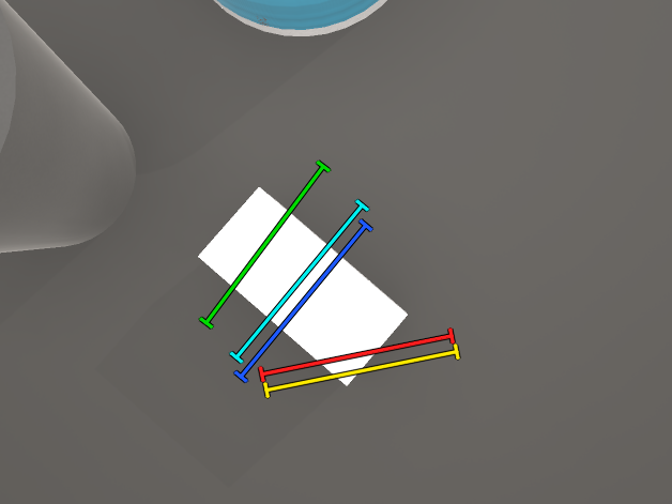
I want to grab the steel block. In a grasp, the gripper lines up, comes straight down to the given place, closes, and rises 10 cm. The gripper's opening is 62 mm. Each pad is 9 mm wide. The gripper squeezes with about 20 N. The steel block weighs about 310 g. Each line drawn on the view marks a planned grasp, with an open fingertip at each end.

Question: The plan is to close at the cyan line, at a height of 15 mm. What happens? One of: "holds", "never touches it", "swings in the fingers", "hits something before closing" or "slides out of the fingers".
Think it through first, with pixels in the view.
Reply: Open fingertips: [236, 357] and [362, 205]
Way in: clear.
The fingers overlap it by 10 mm from their tips.
Width at the pads: 27 mm
Once gripped, the pads press on it head-on.
Weight: about 310 g
Center of mass: [309, 286], 3 mm horizontally from the middle of where it's gripped
The pads can hold that.
Answer: holds
